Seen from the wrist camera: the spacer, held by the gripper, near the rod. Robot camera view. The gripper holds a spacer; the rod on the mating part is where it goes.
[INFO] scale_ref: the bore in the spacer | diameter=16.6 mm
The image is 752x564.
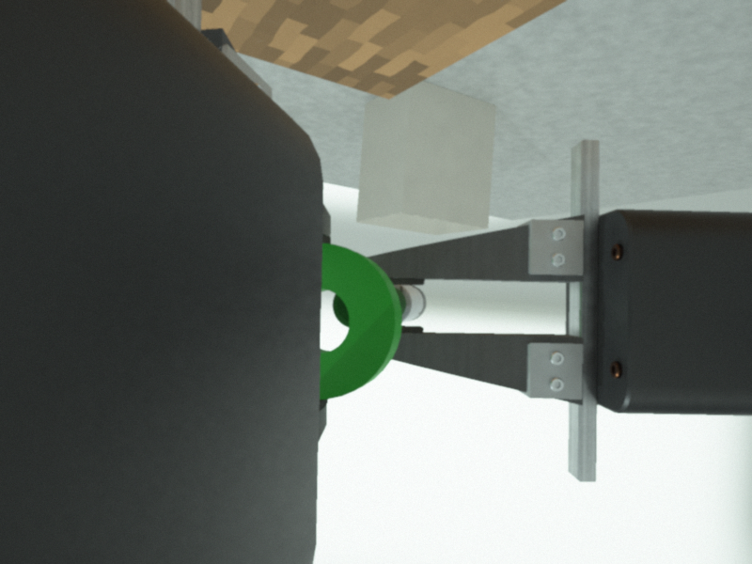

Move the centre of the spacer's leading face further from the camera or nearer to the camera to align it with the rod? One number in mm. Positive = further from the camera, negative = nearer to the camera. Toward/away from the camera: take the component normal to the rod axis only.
-6.4

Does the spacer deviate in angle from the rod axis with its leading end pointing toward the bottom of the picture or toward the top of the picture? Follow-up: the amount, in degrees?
Down, 2°
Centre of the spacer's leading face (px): [330, 320]
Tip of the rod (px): [353, 305]
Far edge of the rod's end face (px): [337, 307]
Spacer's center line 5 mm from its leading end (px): [324, 320]
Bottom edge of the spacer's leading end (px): [336, 393]
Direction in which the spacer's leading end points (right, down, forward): [0.23, 0.06, 0.97]
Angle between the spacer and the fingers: 4°
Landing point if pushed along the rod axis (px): [332, 320]
